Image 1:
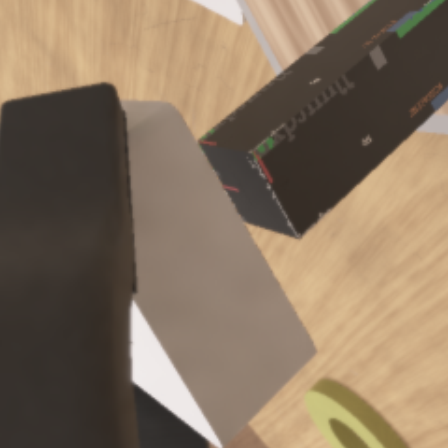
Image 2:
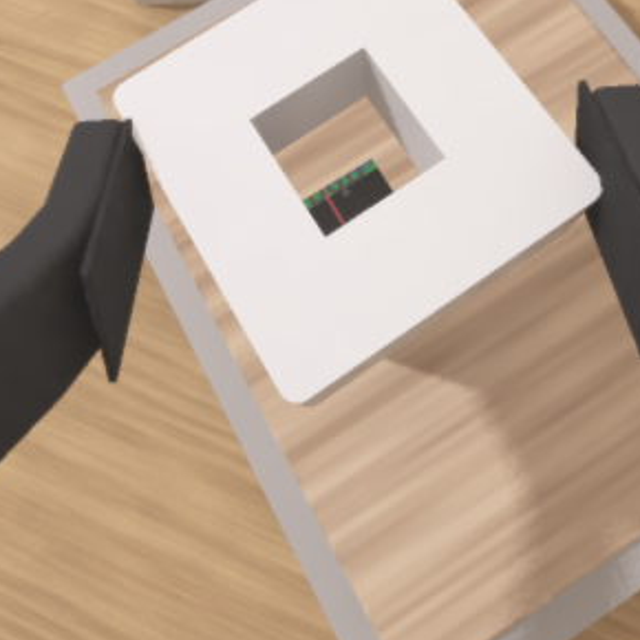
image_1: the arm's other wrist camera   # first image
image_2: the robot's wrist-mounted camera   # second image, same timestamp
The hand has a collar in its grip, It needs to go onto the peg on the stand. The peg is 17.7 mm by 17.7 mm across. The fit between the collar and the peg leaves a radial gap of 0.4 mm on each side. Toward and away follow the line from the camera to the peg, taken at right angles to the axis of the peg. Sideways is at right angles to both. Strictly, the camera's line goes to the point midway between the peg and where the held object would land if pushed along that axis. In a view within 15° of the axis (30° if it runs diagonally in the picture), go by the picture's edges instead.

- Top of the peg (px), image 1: (244, 189)
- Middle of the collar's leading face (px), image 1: (173, 208)
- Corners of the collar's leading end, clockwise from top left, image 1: (59, 96), (174, 100), (323, 356), (173, 285)
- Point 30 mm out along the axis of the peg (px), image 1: (116, 299)
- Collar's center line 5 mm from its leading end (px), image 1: (153, 226)
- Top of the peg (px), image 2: (354, 234)
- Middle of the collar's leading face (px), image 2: (350, 177)
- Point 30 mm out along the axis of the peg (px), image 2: (349, 192)
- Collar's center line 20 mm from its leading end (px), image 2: (345, 140)
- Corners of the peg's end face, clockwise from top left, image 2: (278, 214), (371, 158), (433, 254), (336, 315)
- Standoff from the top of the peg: 11.3 mm
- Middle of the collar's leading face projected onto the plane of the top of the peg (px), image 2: (351, 194)
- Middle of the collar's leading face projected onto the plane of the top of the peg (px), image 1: (218, 171)
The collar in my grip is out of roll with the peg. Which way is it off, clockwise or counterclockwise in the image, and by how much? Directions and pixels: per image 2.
Counterclockwise, by 2°.
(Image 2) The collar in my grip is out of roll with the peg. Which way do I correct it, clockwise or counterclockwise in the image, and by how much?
Clockwise, by 2°.
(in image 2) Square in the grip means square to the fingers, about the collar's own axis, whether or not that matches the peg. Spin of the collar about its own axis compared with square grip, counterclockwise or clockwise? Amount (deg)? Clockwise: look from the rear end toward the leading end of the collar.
Counterclockwise, 30 degrees
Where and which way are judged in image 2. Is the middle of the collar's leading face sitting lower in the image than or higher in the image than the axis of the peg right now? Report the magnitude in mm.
Higher, 6.3 mm
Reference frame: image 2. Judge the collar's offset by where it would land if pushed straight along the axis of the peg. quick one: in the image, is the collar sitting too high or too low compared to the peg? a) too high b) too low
a
